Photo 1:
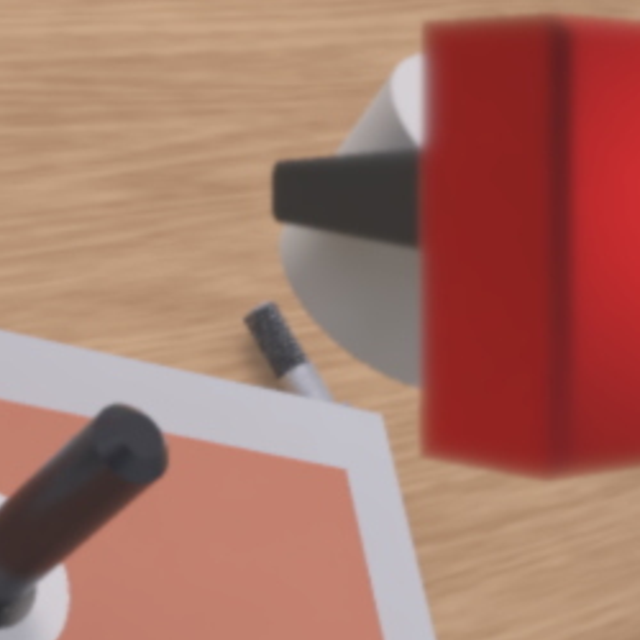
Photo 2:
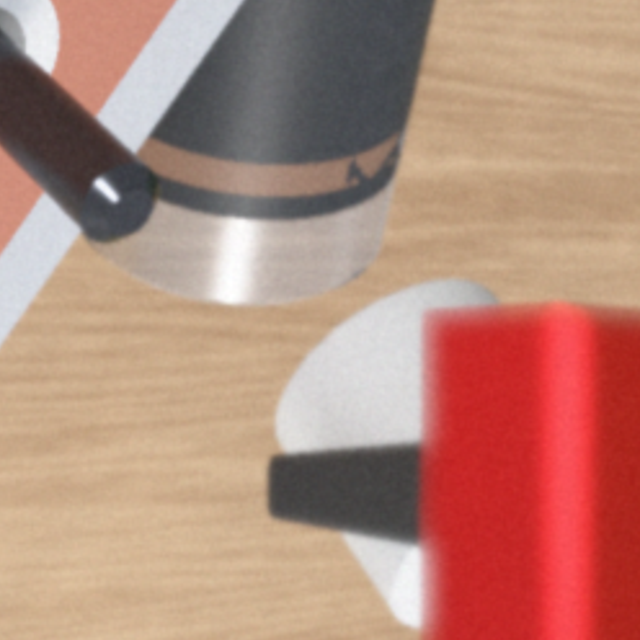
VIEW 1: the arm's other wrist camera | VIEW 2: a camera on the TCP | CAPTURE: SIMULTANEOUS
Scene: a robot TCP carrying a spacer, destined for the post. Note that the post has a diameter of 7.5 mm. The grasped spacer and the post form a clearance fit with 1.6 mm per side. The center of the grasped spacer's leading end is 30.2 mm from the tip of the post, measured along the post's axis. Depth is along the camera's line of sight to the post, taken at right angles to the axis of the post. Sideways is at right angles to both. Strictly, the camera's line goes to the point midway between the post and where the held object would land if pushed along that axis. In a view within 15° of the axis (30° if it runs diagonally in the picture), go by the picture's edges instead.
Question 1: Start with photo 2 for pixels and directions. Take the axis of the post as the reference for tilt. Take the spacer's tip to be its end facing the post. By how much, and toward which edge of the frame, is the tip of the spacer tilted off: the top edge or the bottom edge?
9° toward the top edge

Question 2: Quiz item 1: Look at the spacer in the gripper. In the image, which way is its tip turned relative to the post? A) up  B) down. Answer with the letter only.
A
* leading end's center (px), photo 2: (386, 371)
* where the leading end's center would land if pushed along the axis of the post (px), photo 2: (156, 158)
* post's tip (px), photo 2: (130, 213)
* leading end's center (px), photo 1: (386, 297)
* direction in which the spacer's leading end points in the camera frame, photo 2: [-0.41, -0.71, 0.58]
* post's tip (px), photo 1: (141, 434)
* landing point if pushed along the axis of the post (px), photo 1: (160, 489)
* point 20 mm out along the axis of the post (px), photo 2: (270, 350)
